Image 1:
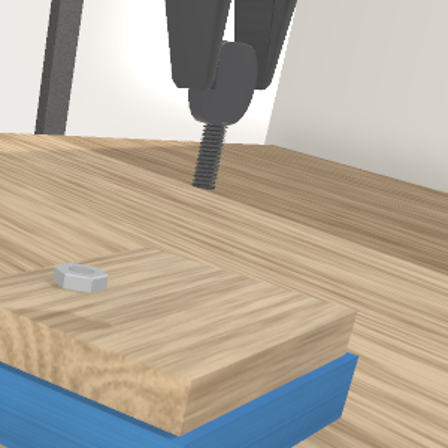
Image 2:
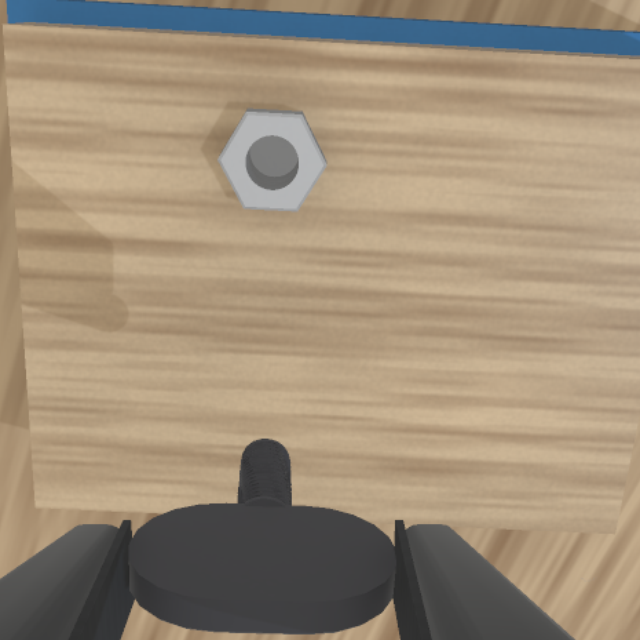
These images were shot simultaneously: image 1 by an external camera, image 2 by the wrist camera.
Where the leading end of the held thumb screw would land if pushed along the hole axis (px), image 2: [273, 374]
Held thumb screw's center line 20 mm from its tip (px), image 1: [220, 99]
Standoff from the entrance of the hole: 2.85 cm
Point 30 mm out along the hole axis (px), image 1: [99, 155]
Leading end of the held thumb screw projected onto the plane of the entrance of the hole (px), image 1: [179, 301]
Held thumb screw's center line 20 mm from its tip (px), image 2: [263, 545]
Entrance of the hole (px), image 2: [272, 163]
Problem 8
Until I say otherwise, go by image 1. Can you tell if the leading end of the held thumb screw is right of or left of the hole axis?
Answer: Right
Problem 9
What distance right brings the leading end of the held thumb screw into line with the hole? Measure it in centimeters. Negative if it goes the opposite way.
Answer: -2.65
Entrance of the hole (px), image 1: [81, 270]
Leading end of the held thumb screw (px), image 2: [265, 460]
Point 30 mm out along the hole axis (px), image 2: [262, 207]
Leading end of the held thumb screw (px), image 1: [203, 187]
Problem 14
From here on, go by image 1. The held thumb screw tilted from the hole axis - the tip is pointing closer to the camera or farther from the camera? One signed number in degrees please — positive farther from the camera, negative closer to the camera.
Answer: -2
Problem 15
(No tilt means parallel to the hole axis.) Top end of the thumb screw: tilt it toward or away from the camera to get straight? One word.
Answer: toward
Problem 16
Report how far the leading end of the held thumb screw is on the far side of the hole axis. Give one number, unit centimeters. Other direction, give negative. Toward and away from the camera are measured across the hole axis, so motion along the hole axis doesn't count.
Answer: -1.45
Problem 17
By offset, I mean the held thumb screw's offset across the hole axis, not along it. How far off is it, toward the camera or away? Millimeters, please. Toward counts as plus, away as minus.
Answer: +14.5 mm
